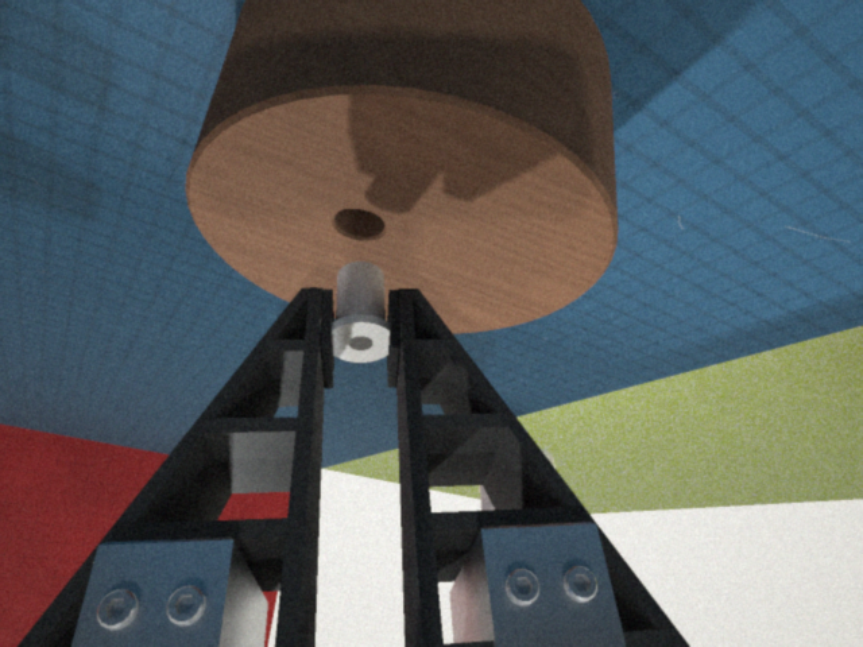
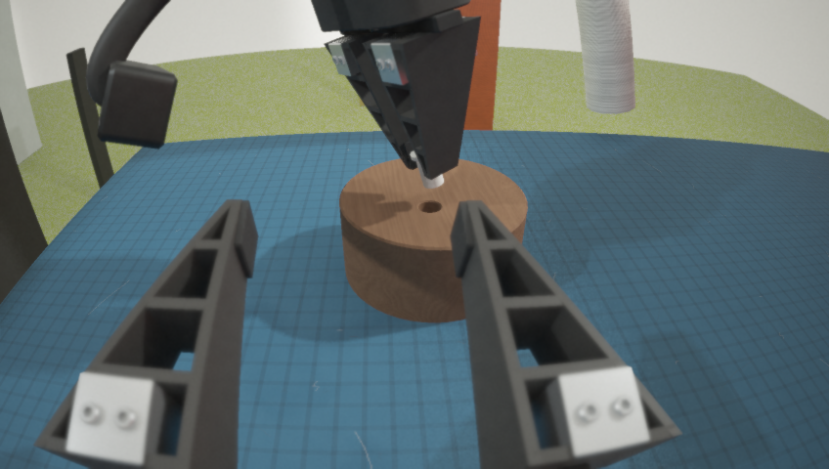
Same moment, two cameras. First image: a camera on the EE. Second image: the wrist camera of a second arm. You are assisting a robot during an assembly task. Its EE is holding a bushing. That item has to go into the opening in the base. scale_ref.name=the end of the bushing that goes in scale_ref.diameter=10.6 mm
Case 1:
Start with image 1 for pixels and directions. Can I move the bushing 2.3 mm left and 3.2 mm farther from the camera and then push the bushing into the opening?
Not yet. That move goes the wrong way. Tilt the bushing's back end 7 degrees left and 15 degrees farther from the camera, pivoting on its tip. Move the bushing 2.3 mm left and 3.2 mm closer to the camera. Then guide it straight in.
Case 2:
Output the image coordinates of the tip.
[360, 277]
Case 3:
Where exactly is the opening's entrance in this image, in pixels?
[359, 225]
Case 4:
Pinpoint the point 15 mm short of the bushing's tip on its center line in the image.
[360, 330]
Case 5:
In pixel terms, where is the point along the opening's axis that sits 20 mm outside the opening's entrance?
[346, 302]
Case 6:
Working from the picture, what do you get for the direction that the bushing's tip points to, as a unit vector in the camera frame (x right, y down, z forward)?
[-0.07, -0.79, 0.61]
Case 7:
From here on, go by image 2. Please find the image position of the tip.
[433, 183]
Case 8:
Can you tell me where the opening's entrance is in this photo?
[429, 206]
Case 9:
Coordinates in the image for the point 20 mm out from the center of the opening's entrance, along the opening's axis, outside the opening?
[430, 171]
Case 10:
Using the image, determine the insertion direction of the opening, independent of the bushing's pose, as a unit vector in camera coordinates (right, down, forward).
[-0.01, 0.84, 0.54]
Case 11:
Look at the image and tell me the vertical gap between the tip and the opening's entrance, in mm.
11.6 mm
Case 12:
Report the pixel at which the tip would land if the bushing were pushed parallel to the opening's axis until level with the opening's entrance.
[433, 203]
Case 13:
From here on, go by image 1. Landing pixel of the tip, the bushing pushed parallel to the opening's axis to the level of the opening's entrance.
[368, 234]
